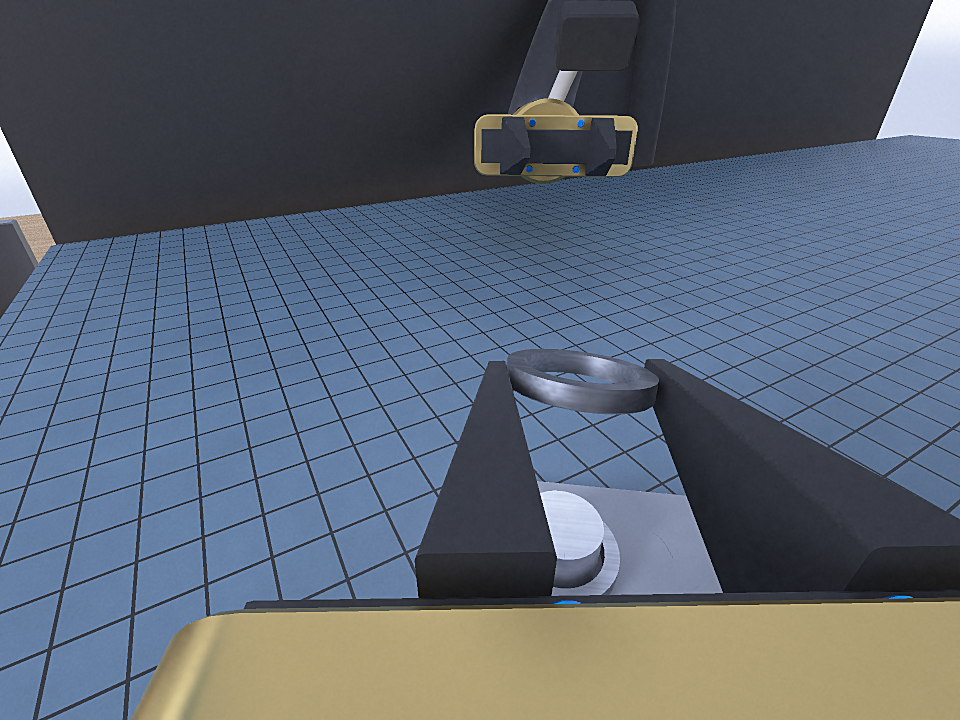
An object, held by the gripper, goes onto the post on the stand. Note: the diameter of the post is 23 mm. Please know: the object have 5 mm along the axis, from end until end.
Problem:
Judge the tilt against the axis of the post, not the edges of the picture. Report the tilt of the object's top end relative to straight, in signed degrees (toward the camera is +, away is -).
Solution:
-19°
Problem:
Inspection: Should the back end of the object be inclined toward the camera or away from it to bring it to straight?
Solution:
The back end should be inclined 19° toward the camera.
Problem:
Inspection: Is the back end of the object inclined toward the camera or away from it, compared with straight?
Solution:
The back end is inclined 19° away from the camera.
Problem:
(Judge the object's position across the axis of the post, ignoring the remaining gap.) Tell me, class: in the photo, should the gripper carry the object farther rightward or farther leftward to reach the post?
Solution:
It should carry it farther rightward.
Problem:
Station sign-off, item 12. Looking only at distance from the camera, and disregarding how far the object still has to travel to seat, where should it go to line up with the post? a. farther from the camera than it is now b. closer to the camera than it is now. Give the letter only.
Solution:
b
